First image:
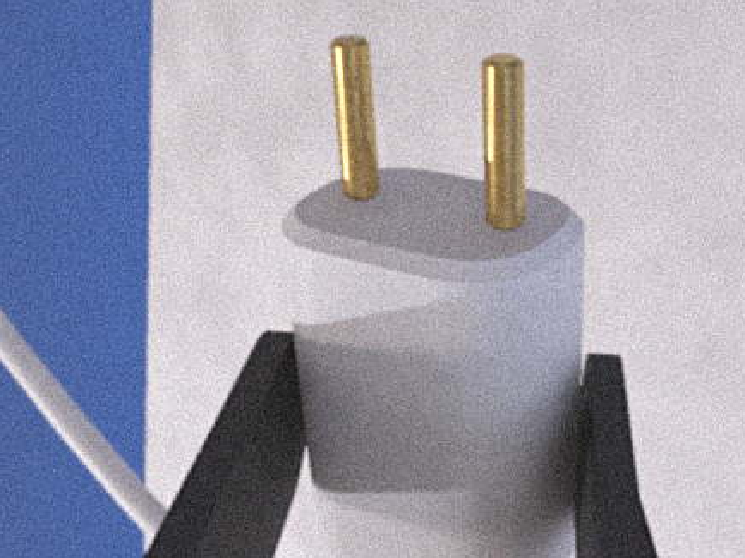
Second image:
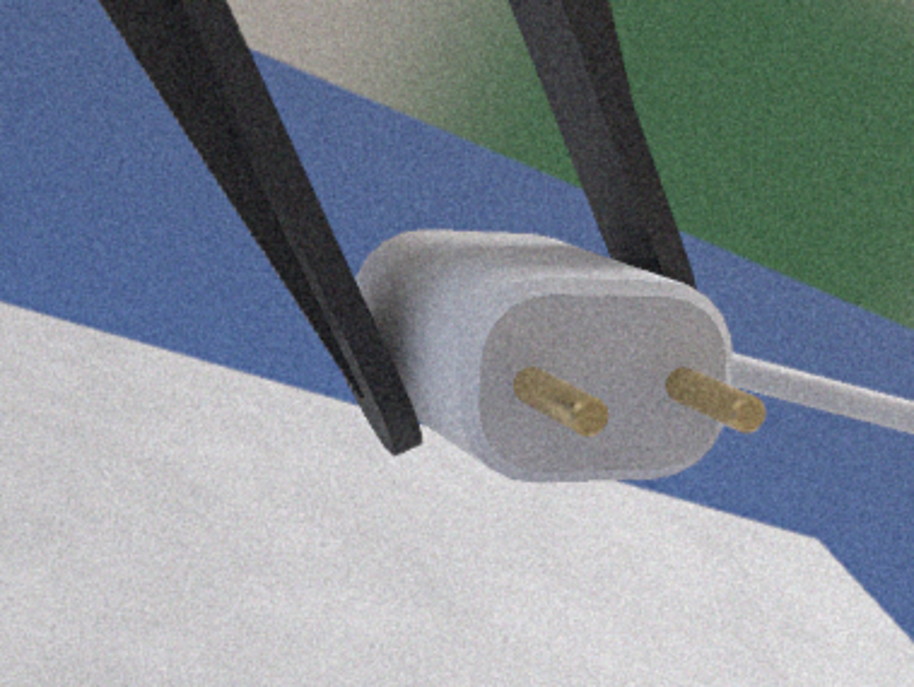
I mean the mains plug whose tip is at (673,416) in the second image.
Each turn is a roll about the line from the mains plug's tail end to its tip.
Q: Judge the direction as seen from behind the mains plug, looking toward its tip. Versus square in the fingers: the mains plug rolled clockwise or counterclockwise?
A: Counterclockwise
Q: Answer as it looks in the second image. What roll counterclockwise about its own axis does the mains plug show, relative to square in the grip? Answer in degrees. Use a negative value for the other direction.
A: -26
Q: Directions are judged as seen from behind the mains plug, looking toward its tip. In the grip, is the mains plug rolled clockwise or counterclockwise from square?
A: Counterclockwise
